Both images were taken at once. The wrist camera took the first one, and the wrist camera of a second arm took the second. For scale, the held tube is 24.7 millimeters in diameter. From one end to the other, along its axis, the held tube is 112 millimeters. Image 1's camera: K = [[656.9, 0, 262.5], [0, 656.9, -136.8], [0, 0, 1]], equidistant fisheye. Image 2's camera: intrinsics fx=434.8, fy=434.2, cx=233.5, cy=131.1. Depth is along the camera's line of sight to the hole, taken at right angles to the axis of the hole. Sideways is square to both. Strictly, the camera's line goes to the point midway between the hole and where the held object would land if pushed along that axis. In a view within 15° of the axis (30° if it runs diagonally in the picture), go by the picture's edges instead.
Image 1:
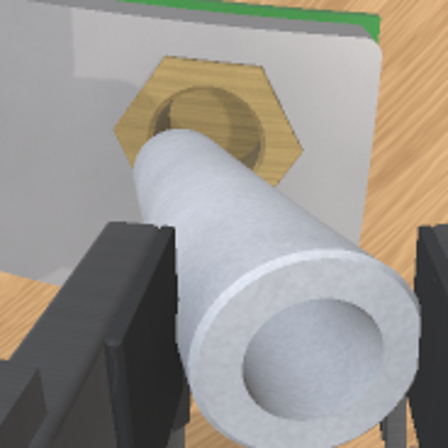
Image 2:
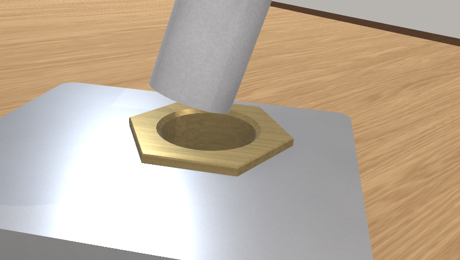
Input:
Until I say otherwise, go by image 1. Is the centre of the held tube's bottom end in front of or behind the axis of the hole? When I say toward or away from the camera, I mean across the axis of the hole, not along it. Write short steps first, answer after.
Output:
Image 1: leading end at (180,174), hole at (205,142)
Image 2: leading end at (190,96), hole at (209,126)
Let g be the gap along the axis, d the offset away from image 1's camera, and s the offset to the right in image 1
s ≈ -2.2 mm
In image 1 it looks 10.5 mm out along the axis: 0.33 g + 0.95 d + 0.02 s = 10.5
In image 2 it looks 8.8 mm out along the axis: 0.91 g - 0.34 d - 0.22 s = 8.8
Solving: g = 11.8 mm, d = 7.0 mm
So: behind
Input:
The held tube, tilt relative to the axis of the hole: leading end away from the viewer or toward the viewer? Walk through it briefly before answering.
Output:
Leading end at (180,174)
50 mm back along its center line: (211,221)
If it were straight, that would be at (136,259)
The difference has a component of 60.7 px toward the viewer
At about 4.52 px/mm, that's 60.7 / 4.52 = 13.4 mm
Its tail end leans asin(13.4 / 50) = 16° that way, so its leading end points away from the viewer
So: away
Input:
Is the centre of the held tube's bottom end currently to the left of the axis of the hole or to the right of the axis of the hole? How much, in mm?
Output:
left, 2.2 mm
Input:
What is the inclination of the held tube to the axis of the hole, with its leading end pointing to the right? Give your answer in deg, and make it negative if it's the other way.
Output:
-11
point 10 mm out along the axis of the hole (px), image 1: (200,153)
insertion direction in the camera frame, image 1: [0.05, 0.12, 0.99]
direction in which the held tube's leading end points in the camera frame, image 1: [-0.23, 0.28, 0.93]
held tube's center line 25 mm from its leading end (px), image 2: (219,12)
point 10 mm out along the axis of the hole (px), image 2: (210,96)
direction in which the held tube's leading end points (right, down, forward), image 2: [-0.35, 0.90, 0.26]
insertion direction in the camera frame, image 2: [-0.05, 0.91, 0.42]
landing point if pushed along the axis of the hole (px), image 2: (190,132)
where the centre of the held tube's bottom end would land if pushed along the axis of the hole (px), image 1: (188,160)
